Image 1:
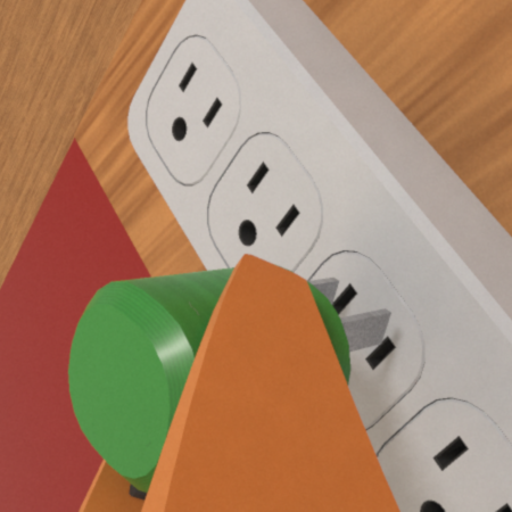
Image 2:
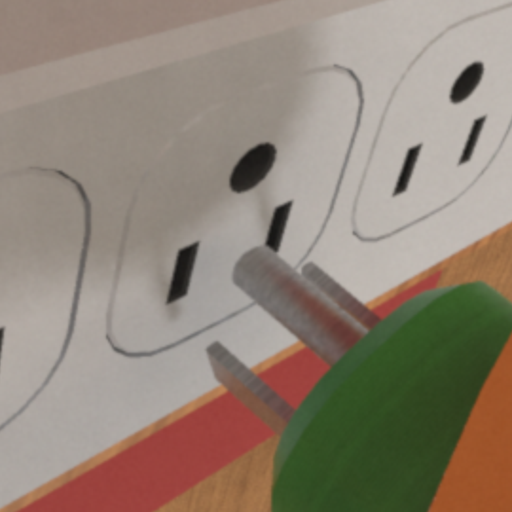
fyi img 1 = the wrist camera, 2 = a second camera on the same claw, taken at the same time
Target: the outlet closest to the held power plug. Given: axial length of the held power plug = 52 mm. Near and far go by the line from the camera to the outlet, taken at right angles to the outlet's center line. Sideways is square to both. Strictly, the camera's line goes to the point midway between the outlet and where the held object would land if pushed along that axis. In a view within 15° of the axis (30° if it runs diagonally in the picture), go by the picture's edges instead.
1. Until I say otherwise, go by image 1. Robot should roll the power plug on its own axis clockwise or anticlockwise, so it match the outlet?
clockwise

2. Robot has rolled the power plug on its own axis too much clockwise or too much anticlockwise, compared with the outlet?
anticlockwise

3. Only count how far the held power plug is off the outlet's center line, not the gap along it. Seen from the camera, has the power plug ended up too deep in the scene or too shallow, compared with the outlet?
Too shallow

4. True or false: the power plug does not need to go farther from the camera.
False

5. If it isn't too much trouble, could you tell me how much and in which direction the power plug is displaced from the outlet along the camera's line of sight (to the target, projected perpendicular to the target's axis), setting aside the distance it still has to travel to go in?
6.0 mm toward the camera

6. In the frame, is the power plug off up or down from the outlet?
up
